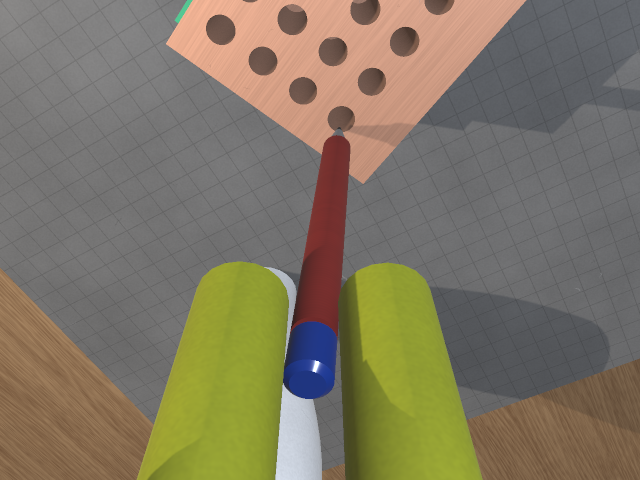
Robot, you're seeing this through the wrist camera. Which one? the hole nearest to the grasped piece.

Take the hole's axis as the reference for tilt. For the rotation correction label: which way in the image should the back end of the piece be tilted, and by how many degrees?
Right, 4°
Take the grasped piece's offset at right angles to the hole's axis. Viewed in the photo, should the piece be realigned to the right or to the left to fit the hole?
Right
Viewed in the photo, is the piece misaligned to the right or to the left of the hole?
Left
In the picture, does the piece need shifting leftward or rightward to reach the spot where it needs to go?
It needs shifting rightward.
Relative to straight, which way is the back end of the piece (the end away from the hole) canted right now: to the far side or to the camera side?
Camera side
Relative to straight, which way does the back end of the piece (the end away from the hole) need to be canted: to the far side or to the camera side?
Far side
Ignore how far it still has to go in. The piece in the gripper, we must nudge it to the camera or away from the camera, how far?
To the camera, 2 mm.
